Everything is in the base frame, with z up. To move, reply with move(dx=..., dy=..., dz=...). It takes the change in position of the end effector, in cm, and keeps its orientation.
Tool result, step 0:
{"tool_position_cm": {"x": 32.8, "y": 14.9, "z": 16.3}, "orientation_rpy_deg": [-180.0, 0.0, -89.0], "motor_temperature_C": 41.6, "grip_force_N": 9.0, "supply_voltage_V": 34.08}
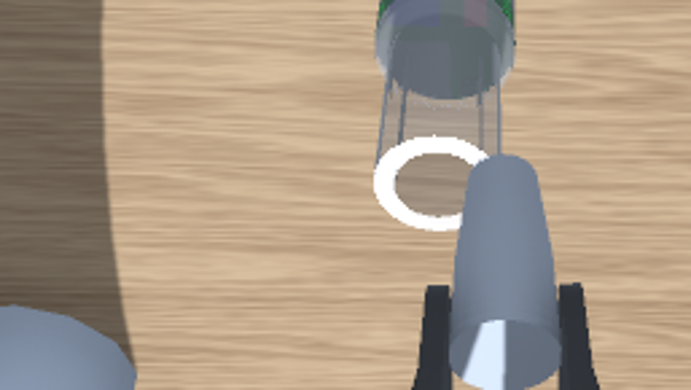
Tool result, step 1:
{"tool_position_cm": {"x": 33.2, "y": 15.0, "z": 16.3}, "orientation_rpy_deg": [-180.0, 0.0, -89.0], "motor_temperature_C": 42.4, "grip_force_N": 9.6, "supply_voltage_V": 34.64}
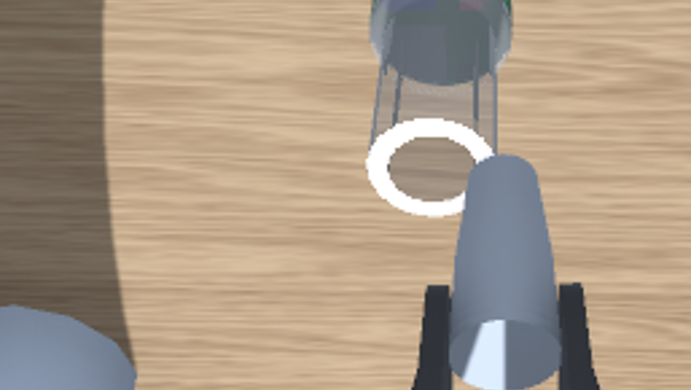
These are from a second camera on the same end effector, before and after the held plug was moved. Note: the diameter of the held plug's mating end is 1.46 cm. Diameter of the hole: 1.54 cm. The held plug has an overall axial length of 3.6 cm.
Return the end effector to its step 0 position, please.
move(dx=-0.4, dy=-0.1, dz=0.0)
